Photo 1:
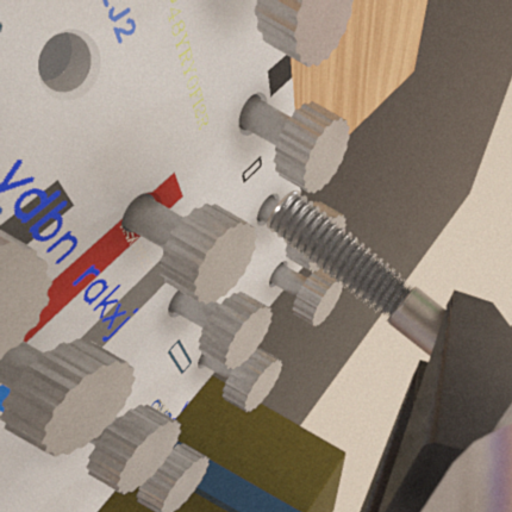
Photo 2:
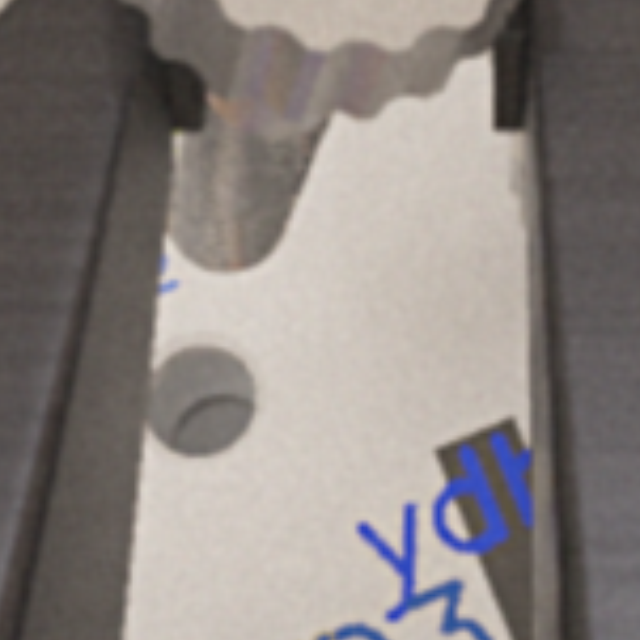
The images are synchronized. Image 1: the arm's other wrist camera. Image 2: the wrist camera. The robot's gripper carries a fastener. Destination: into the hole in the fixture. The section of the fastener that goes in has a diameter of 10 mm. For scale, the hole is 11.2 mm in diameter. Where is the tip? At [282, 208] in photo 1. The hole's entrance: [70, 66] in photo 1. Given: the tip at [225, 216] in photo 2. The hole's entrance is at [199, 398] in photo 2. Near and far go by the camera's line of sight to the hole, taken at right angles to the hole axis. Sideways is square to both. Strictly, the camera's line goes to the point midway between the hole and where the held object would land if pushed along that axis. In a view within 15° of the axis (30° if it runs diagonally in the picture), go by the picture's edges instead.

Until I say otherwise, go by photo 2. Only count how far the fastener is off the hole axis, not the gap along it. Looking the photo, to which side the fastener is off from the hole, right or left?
Right
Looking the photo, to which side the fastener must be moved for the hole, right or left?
Left
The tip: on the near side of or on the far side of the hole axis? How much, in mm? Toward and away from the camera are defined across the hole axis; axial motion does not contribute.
Far side, 0.3 mm
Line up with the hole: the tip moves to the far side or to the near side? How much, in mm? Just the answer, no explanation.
Near side, 0.3 mm
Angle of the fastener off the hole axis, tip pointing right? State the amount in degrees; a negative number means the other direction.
-11
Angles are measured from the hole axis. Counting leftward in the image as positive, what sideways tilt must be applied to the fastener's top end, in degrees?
11°
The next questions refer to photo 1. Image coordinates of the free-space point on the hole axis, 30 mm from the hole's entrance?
[209, 145]
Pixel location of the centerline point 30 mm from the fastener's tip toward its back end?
[400, 303]
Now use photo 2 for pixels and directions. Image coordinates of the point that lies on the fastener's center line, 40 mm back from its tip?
[291, 8]
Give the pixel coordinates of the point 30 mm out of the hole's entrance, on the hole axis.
[158, 311]
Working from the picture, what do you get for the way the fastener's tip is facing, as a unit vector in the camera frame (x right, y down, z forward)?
[-0.20, 0.44, 0.87]
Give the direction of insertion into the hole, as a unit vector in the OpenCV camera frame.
[0.00, 0.45, 0.89]
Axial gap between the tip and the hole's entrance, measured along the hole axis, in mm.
44.6 mm
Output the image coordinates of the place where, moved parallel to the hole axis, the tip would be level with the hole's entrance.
[271, 363]
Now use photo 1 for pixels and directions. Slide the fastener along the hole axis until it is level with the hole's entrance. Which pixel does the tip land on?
[88, 97]
